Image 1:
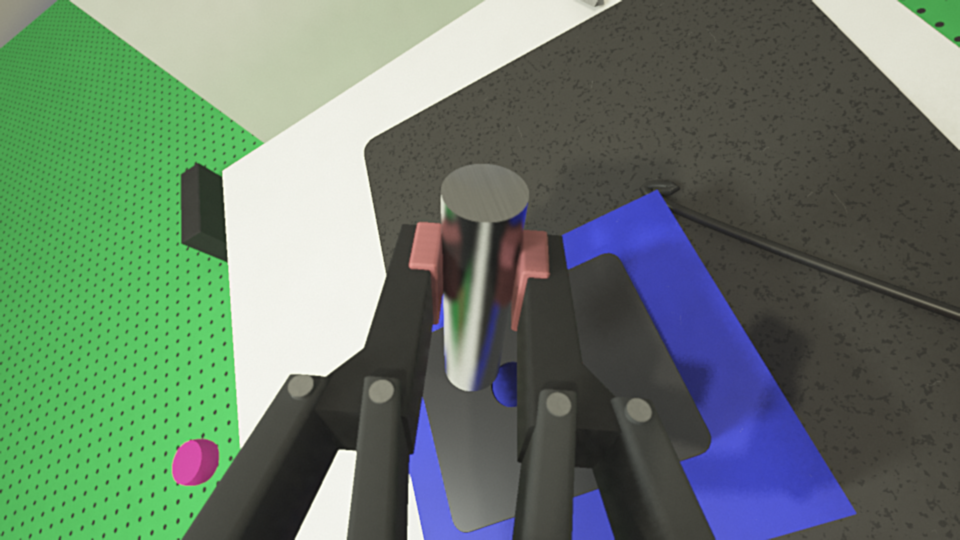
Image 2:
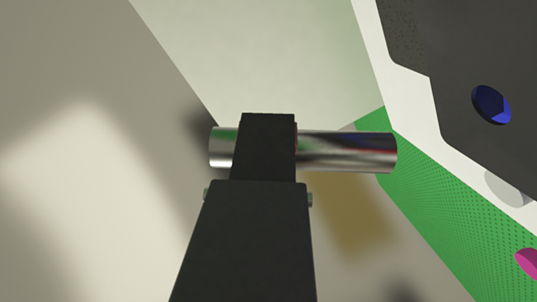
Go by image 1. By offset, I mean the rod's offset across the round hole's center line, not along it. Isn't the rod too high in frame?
Yes
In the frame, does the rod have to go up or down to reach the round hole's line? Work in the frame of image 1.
It has to go down in the frame.
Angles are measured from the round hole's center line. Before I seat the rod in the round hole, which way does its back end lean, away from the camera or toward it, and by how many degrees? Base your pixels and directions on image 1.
Toward the camera, by 17 degrees.
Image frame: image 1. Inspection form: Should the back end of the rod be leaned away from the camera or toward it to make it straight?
The back end should be leaned 17° away from the camera.
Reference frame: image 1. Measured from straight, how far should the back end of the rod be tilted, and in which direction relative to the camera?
17°, away from the camera
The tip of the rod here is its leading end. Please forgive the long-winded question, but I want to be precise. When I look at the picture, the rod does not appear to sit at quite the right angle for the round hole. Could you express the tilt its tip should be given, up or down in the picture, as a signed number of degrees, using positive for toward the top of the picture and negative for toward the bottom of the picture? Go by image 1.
+26°
